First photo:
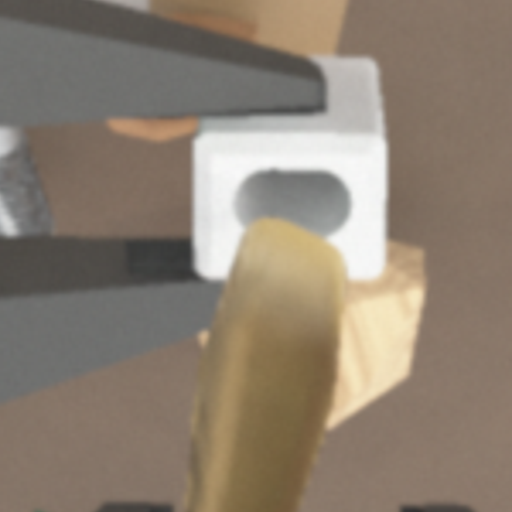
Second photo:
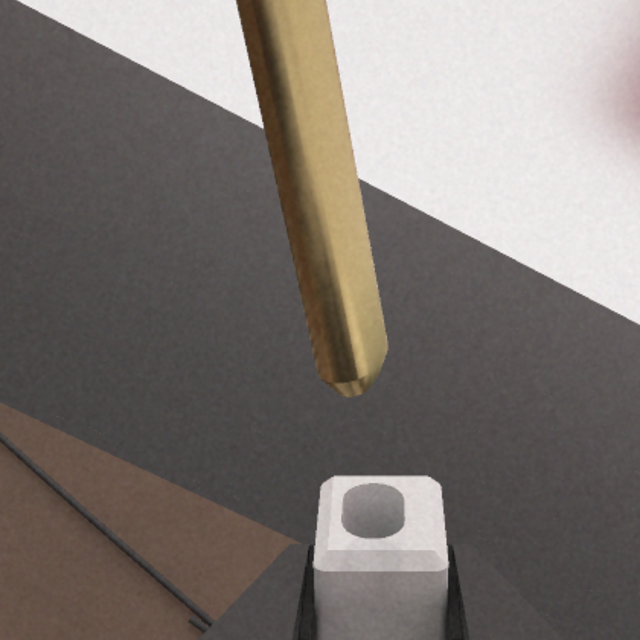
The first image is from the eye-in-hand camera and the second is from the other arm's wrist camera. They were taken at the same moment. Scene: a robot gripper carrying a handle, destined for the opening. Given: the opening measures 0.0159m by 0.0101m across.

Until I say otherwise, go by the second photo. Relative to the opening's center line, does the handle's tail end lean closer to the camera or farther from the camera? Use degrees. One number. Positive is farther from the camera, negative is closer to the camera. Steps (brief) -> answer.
If it were straight, the handle would be seen about 63° from end-on
It's seen about 61° from end-on
Its tail end leans 63 - 61 = 2° closer to the camera, so its leading end points farther from the camera
Answer: -2

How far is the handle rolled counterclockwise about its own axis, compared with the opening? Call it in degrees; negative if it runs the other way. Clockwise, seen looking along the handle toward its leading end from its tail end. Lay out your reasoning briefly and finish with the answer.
Across its leading end, its midline runs from (344, 381) to (372, 383)
Matched to the opening, that would run from (342, 384) to (374, 380)
So it's rolled about 24° clockwise
Answer: -24

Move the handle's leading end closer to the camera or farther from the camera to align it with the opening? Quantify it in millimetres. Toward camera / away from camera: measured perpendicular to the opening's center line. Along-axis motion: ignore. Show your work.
The second photo: leading end at (358, 382), opening at (373, 509)
The first photo: leading end at (293, 253), opening at (292, 204)
Let g be the gap along the axis, d the offset away from the second photo's camera, and s the offset to the right in the second photo
s ≈ -2.2 mm
In the second photo it looks 19.1 mm out along the axis: 0.83 g + 0.56 d = 19.1
In the first photo it looks 0.1 mm across the axis (right is positive): 1.0 d + 0.01 s = 0.1
Solving: g = 22.9 mm, d = 0.1 mm
Answer: 0.1 mm closer

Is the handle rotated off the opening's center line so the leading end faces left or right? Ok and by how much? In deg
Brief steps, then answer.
Leading end at (358, 382)
50 mm back along its center line: (291, 48)
If it were straight, that would be at (354, 39)
The difference has a component of 62.6 px left
At about 7.75 px/mm, that's 62.6 / 7.75 = 8.1 mm
Its tail end leans asin(8.1 / 50) = 9° that way, so its leading end points right
Answer: 9 degrees right
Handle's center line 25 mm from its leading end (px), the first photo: (283, 301)
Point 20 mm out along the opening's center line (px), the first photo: (292, 260)
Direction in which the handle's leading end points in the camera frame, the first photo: [0.07, -0.18, 0.98]
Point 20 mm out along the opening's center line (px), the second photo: (372, 400)
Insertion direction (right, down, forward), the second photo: [0.00, 0.90, 0.44]
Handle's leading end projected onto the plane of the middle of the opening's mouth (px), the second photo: (359, 509)
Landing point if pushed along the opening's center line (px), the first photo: (293, 188)
